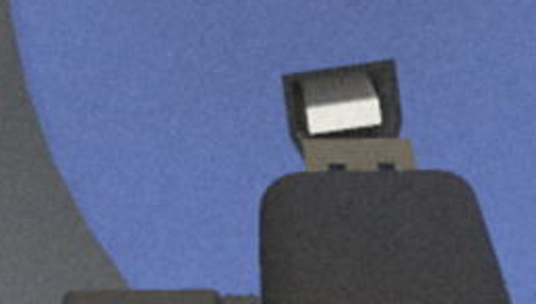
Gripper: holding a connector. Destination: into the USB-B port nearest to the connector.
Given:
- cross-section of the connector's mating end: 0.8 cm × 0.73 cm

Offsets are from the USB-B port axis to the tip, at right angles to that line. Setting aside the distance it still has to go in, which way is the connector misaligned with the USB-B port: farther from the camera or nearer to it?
Nearer
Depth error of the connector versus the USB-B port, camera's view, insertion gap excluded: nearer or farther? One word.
nearer
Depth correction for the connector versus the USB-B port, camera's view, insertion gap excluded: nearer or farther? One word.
farther
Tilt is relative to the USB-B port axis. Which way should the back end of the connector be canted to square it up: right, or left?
It should be canted right.
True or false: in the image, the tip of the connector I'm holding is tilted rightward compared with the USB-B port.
True
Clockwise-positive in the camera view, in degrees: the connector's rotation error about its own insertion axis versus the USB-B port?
7°
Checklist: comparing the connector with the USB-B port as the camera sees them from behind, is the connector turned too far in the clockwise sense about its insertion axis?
Yes
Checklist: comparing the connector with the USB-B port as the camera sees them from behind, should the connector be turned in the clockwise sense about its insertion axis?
No
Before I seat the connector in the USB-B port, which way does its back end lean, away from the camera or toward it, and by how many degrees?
Away from the camera, by 6 degrees.
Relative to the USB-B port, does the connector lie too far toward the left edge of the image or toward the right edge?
It lies too far toward the left edge.
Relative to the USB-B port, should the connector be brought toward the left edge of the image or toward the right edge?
It should be brought toward the right edge.
